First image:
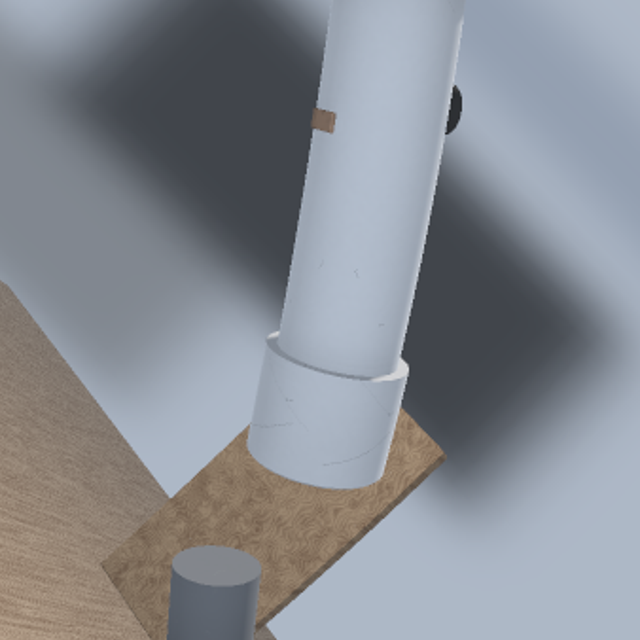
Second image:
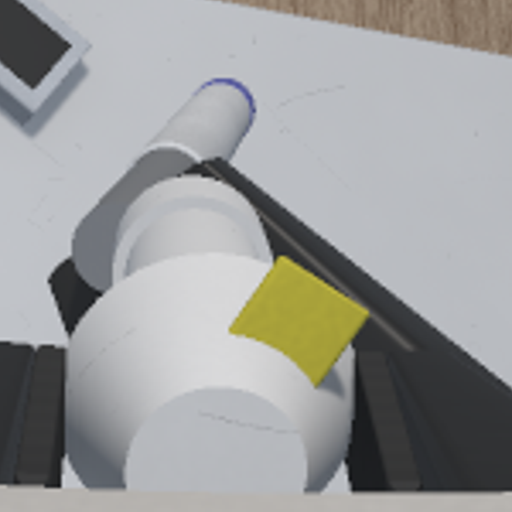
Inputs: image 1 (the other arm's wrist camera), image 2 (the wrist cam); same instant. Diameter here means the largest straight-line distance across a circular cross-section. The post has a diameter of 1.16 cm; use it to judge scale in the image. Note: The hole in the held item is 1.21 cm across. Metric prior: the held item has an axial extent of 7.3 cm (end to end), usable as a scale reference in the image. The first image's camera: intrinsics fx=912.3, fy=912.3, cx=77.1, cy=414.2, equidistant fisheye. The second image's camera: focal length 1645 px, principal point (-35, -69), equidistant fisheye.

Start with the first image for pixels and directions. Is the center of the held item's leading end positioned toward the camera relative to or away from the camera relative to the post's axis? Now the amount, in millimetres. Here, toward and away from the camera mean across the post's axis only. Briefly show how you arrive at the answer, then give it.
The first image: leading end at (315, 457), post at (216, 565)
The second image: leading end at (190, 249), post at (118, 249)
Let g be the gap along the axis, d the offset away from the first image's camera, and s the offset to the right in the first image
s ≈ 10.8 mm
In the first image it looks 13.5 mm out along the axis: 0.89 g + 0.45 d - 0.02 s = 13.5
In the second image it looks 6.4 mm across the axis (right is positive): -0.92 d + 0.39 s = 6.4
Solving: g = 16.6 mm, d = -2.4 mm
Answer: toward, 2.4 mm
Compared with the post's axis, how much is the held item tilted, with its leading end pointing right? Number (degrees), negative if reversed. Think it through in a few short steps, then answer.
Leading end at (315, 457)
50 mm back along its center line: (395, 26)
If it were straight, that would be at (343, 23)
The difference has a component of 49.2 px right
At about 9.21 px/mm, that's 49.2 / 9.21 = 5.3 mm
Its rear end leans asin(5.3 / 50) = 6° that way, so its leading end points left
Answer: -6
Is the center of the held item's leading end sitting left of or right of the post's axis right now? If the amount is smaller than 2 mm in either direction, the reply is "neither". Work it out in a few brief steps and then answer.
Leading end at (315, 457), post at (216, 565)
Gap along the axis ≈ 16.5 mm
Pushed straight on, it lands at (300, 581)
Its miss has a component of 85.0 px right
Scale that way ≈ 7.86 px/mm
Offset = 85.0 / 7.86 = 10.8 mm
Answer: right
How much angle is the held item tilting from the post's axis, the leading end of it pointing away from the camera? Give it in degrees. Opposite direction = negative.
4
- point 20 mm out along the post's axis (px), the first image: (228, 416)
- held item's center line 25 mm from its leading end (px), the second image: (196, 303)
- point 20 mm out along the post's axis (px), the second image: (91, 284)
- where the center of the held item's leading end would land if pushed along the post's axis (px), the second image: (204, 222)
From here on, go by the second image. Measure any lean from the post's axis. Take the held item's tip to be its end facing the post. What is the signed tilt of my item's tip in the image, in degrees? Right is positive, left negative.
-8°
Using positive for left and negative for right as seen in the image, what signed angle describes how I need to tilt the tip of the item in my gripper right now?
-8°
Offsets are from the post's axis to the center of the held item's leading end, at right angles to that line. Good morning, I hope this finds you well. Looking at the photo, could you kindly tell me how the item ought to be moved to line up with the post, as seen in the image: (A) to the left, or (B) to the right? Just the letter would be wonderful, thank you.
A
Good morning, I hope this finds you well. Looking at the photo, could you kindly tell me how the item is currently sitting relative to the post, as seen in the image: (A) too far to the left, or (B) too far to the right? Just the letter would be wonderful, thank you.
B
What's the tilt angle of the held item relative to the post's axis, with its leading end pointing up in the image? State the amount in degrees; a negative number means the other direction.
1
